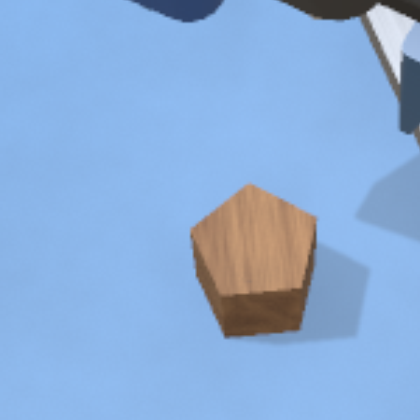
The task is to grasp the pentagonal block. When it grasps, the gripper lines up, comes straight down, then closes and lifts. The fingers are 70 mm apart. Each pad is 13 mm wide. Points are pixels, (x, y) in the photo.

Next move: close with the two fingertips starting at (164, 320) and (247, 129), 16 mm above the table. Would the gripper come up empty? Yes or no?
Yes
